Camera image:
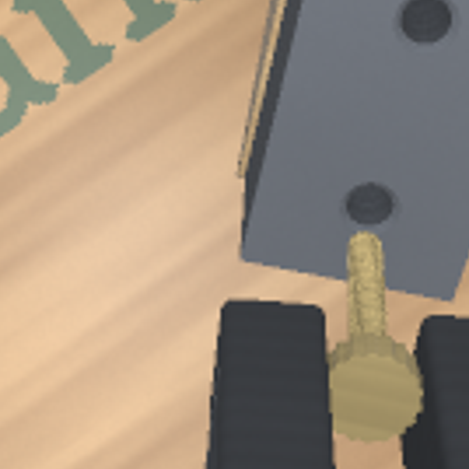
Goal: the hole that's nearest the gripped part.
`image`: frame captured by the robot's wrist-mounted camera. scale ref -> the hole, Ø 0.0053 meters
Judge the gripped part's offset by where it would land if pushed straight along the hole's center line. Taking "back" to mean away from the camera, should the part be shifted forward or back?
forward

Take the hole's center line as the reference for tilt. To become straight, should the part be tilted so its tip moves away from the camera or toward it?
It should be tilted so its tip moves toward the camera.

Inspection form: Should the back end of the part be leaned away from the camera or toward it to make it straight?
The back end should be leaned 7.0° away from the camera.

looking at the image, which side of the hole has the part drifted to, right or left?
left
